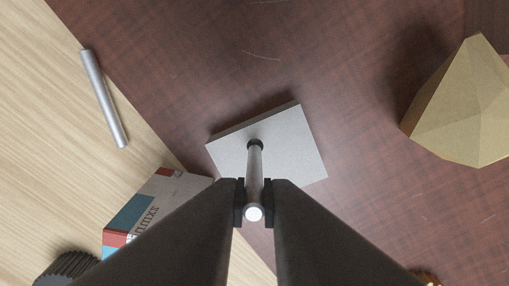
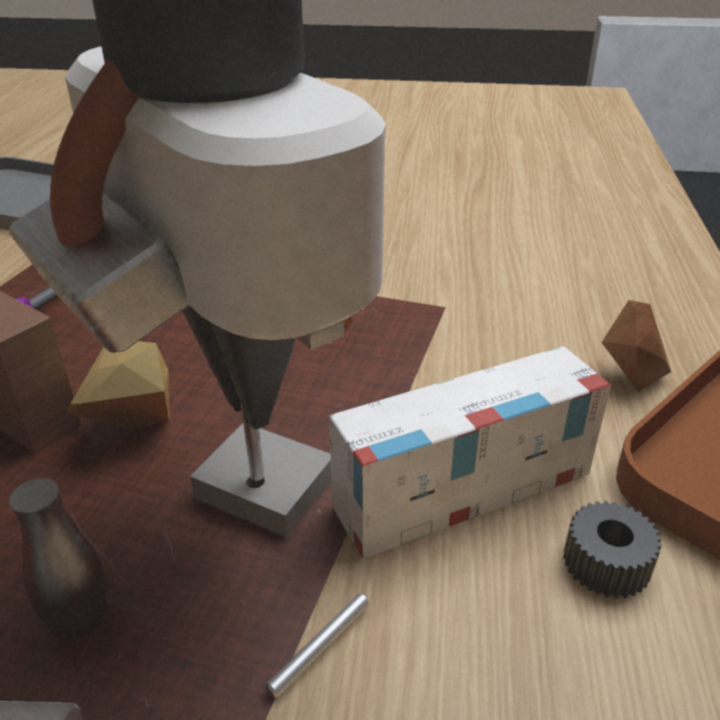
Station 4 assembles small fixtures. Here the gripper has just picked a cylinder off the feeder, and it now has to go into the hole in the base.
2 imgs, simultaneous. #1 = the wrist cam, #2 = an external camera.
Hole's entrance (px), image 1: (255, 146)
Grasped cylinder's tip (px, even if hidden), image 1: (254, 150)
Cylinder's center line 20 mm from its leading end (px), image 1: (254, 168)
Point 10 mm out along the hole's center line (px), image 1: (254, 154)
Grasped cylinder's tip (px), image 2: (257, 476)
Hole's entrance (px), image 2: (255, 481)
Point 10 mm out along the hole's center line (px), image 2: (253, 464)
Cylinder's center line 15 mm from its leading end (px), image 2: (254, 450)
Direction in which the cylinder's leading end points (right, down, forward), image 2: [0.01, 0.81, 0.58]
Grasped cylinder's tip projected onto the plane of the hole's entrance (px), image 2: (257, 480)
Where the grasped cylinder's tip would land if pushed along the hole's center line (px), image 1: (254, 148)
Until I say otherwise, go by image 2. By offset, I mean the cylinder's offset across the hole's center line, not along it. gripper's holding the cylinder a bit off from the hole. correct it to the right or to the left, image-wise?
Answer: to the left
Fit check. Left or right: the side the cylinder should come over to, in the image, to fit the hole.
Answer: Left
